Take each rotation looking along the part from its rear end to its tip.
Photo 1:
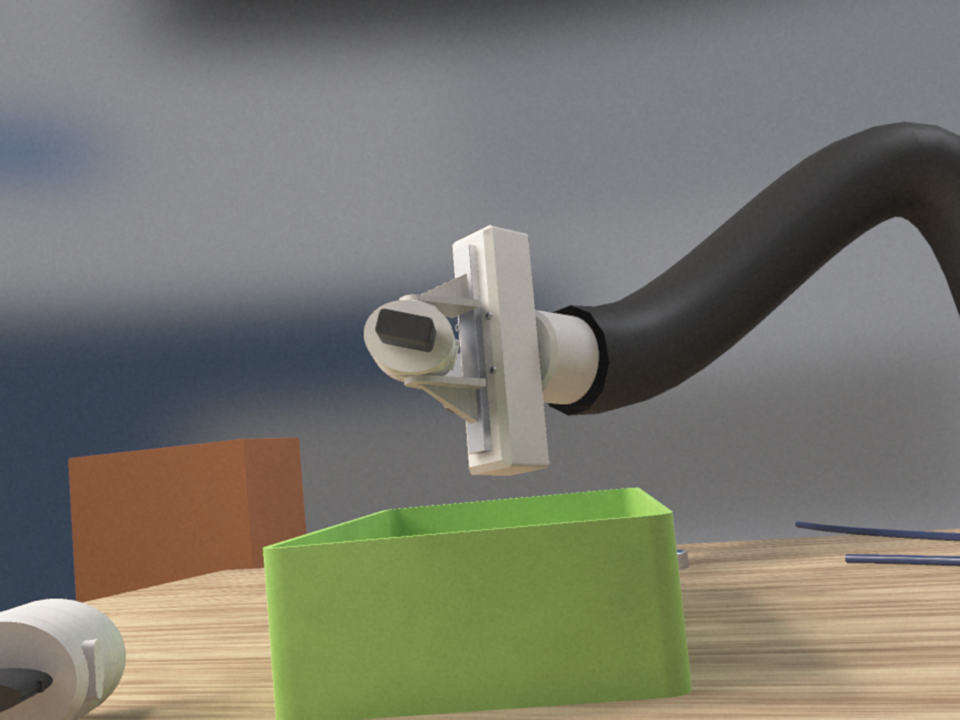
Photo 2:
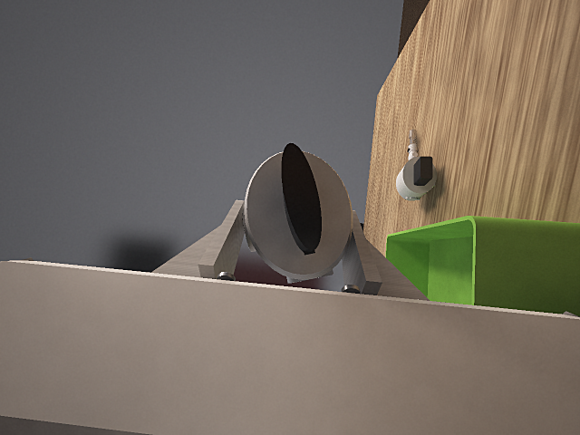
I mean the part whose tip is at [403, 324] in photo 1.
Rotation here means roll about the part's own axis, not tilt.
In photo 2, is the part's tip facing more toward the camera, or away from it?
away
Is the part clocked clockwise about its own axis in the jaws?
no
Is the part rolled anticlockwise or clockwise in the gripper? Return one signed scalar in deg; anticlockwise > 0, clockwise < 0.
+17
